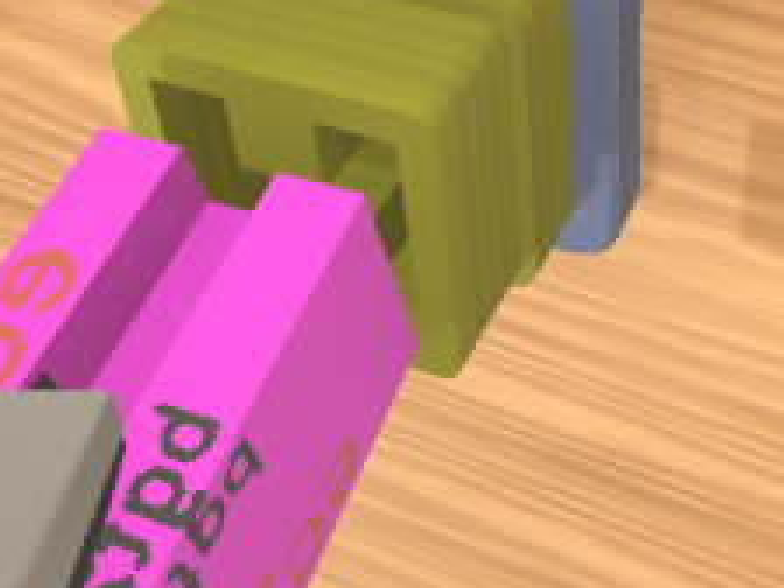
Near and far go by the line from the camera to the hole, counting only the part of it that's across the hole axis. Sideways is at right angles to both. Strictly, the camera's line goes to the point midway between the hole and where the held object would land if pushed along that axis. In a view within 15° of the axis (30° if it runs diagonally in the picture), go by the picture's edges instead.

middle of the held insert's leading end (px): (268, 241)
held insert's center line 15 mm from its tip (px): (189, 376)
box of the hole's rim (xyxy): [154, 84, 421, 339]
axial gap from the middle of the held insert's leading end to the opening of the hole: 4 mm
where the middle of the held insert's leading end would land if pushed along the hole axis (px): (289, 215)

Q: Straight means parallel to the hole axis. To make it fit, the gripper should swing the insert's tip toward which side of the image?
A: Right

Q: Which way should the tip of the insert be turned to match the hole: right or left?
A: Right

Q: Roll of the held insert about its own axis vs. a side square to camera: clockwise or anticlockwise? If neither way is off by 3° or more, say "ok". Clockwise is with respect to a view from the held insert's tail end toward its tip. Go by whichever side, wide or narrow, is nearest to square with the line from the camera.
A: anticlockwise

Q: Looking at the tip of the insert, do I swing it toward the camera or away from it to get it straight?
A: Away

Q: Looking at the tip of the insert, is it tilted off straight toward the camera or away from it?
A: Toward
